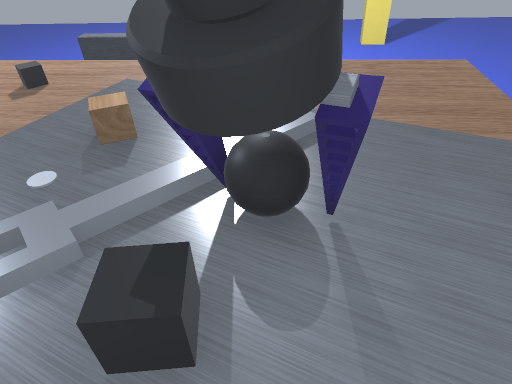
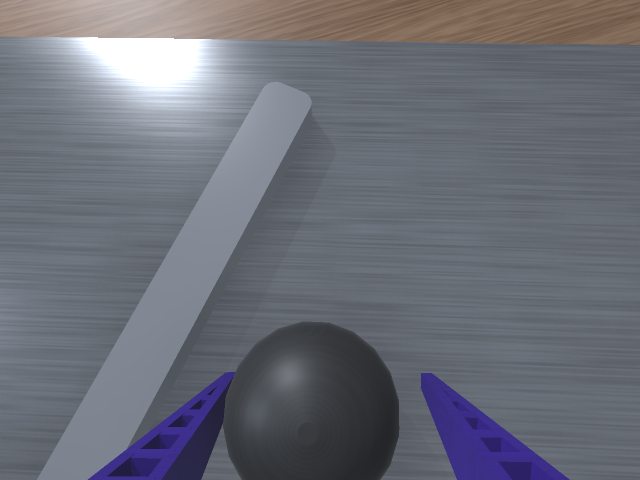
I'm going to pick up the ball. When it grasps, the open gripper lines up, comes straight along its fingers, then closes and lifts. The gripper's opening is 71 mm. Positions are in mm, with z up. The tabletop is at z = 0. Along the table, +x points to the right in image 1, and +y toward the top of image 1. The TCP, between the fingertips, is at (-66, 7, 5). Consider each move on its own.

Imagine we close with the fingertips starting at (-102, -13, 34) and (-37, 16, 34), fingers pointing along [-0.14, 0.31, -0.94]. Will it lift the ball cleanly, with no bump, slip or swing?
Yes

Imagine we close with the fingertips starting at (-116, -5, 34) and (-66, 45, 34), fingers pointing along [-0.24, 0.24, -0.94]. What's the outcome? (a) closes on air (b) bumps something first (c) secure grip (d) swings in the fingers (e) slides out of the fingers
e

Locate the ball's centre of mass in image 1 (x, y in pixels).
(266, 173)

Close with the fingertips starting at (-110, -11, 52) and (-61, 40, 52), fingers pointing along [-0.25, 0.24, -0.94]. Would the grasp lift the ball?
No

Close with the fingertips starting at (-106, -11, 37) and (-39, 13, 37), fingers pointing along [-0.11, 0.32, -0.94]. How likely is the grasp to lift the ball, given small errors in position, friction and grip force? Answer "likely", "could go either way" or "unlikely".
could go either way

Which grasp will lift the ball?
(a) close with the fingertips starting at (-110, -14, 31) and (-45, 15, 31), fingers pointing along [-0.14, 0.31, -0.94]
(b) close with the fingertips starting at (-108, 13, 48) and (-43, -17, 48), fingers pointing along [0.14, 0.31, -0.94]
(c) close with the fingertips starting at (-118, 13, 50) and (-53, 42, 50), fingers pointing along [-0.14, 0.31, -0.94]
(a)

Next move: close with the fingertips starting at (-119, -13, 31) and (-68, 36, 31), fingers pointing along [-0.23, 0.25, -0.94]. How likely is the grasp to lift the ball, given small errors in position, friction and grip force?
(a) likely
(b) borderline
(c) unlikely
c

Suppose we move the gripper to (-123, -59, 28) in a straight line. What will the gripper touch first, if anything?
Nothing

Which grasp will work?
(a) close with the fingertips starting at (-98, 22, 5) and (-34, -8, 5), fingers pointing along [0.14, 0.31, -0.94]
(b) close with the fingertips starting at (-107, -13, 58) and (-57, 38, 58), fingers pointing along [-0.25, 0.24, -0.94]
(a)
